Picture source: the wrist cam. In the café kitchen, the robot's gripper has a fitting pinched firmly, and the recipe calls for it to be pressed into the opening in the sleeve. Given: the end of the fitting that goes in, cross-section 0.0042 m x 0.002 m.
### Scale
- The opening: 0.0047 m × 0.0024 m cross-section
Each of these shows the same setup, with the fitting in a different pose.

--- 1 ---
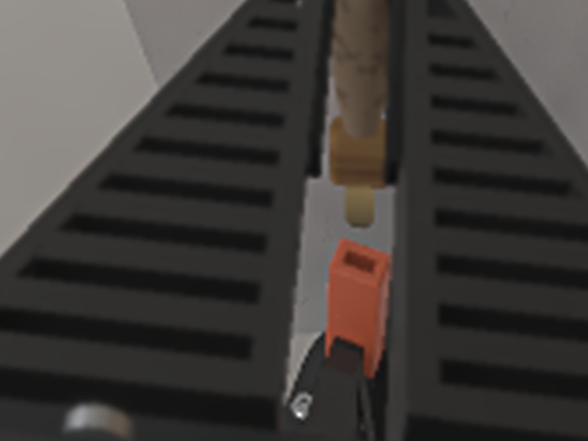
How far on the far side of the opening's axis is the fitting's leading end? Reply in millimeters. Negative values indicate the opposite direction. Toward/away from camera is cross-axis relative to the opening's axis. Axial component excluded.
-2.4
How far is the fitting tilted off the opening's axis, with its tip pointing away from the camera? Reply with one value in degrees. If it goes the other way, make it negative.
-2
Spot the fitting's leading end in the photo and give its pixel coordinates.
x=359, y=225
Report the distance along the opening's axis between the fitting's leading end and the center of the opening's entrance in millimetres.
11.6 mm

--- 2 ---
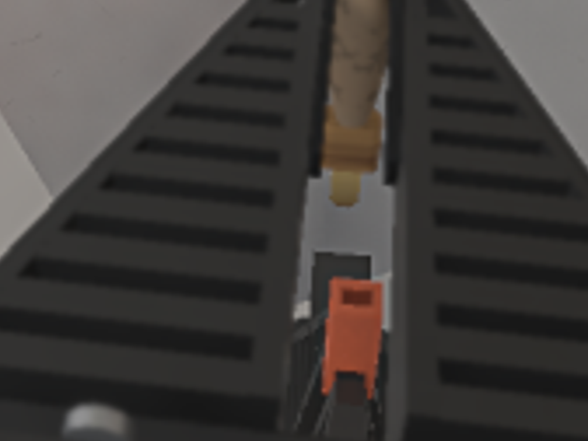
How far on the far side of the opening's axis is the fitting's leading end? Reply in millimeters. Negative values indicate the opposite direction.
2.1
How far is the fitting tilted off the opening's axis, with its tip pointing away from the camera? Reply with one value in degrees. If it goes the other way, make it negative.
0
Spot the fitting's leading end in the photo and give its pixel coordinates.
x=343, y=204
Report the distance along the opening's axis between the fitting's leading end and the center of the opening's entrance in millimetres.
19.6 mm
